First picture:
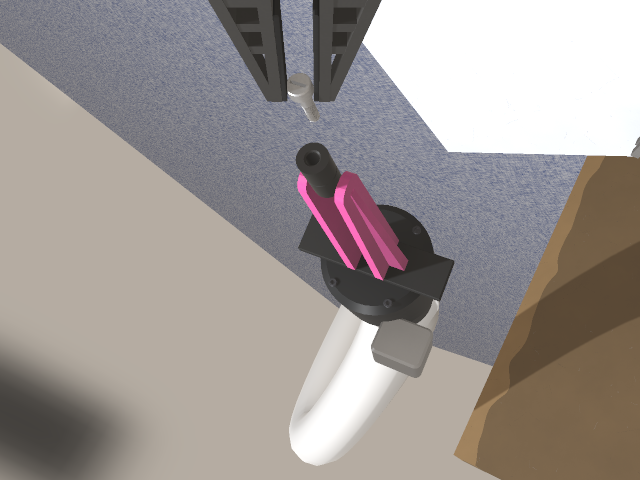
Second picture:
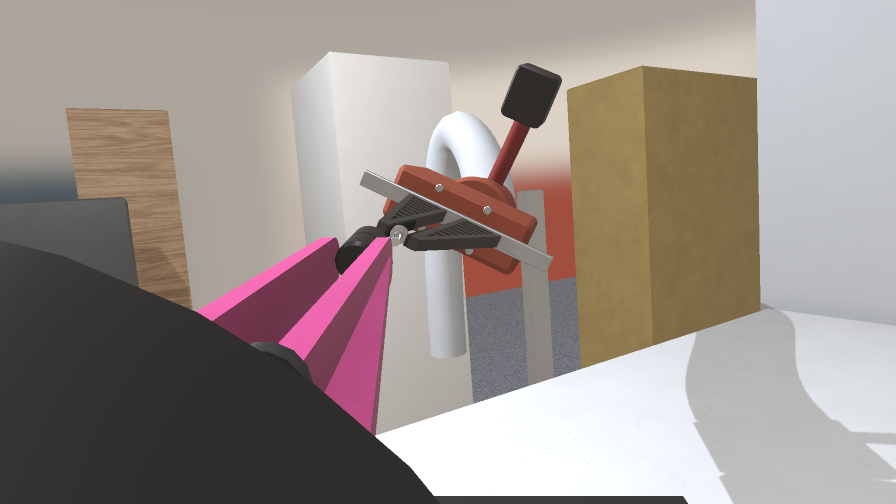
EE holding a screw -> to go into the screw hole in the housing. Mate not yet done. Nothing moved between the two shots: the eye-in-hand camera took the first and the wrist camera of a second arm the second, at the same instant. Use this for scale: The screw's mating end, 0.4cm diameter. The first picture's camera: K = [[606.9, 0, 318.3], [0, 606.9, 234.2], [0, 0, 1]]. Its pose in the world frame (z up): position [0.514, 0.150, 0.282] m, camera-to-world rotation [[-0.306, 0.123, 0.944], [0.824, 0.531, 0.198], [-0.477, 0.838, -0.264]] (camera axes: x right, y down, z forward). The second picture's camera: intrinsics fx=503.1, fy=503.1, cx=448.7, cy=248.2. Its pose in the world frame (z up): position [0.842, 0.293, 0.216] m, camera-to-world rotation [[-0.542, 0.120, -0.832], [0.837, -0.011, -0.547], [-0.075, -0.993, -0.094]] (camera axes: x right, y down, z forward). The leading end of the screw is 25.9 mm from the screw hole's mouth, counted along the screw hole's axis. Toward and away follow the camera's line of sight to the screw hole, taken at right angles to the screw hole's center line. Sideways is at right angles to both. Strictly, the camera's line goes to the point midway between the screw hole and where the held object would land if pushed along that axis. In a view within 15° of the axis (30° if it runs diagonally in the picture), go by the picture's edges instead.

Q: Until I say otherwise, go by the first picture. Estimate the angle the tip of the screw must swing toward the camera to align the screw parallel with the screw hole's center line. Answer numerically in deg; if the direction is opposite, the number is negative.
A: -1
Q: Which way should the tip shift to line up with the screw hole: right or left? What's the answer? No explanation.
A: left
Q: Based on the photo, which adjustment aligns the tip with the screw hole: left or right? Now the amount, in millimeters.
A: left, 7 mm
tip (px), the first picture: (313, 116)
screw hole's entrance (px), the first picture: (312, 158)
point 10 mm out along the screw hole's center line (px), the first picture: (304, 146)
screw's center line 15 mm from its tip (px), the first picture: (301, 91)
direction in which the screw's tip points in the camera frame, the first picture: [0.23, 0.30, 0.93]
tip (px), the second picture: (394, 241)
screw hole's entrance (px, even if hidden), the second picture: (369, 243)
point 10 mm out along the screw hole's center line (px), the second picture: (373, 237)
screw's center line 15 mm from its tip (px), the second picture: (398, 235)
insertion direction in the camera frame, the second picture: [0.00, 0.22, -0.98]
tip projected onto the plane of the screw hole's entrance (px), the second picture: (386, 257)
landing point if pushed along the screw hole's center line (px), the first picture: (332, 150)
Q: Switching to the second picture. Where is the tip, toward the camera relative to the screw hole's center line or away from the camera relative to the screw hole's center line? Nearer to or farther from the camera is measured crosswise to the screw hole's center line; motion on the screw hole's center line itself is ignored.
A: away
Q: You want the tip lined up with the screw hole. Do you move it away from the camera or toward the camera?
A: toward
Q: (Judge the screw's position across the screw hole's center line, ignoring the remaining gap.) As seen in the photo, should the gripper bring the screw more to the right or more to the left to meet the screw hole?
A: It should bring it more to the left.
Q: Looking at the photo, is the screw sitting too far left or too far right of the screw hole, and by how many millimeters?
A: Too far right, 8 mm
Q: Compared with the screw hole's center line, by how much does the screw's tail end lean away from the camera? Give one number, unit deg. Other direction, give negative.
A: 1
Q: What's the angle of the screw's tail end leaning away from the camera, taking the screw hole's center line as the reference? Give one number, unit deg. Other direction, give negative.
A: 1
